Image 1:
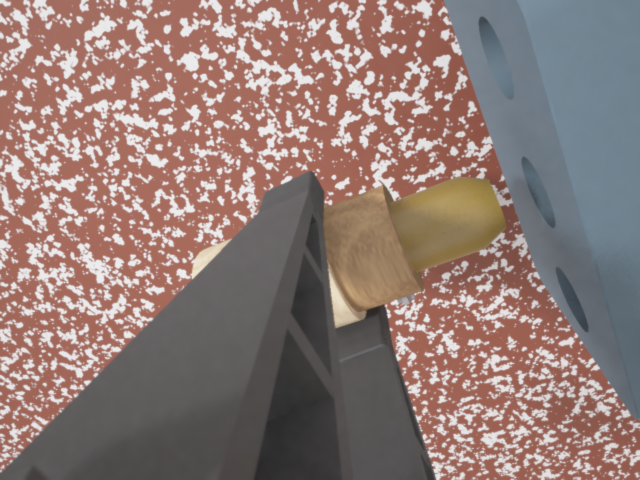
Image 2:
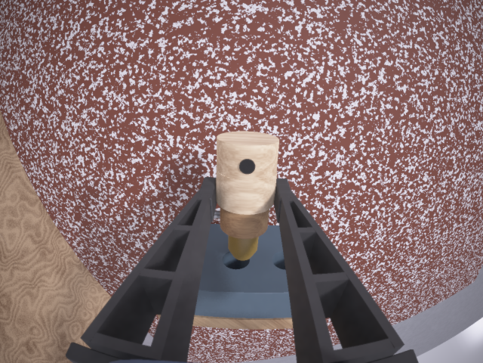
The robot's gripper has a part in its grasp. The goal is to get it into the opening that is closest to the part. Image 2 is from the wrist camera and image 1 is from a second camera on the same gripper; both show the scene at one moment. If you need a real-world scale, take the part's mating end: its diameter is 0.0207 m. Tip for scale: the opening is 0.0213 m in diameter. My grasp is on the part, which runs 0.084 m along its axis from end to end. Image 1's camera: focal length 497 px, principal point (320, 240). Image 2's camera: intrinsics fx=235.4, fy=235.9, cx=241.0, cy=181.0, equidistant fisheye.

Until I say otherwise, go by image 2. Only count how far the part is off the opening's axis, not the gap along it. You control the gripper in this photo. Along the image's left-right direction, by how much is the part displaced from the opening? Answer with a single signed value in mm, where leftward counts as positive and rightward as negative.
-4.7 mm
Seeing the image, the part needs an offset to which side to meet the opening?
The left
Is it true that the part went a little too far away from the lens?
No
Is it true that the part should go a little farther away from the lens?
Yes
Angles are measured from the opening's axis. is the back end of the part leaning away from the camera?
yes
